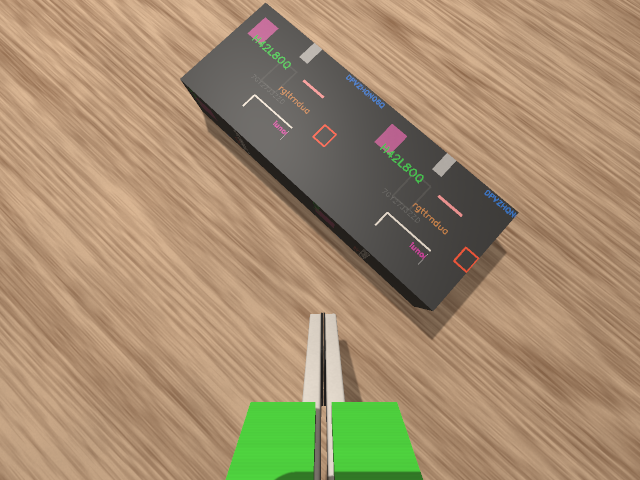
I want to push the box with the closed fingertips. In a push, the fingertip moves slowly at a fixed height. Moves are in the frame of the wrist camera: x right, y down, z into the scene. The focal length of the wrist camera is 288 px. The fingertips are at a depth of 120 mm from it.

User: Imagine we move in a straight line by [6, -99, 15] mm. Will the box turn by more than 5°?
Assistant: No.

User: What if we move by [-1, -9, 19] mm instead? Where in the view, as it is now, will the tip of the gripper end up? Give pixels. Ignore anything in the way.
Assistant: [319, 303]

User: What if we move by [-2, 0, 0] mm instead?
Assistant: [318, 336]

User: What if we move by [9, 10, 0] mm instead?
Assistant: [344, 361]

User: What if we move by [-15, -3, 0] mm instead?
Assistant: [287, 328]
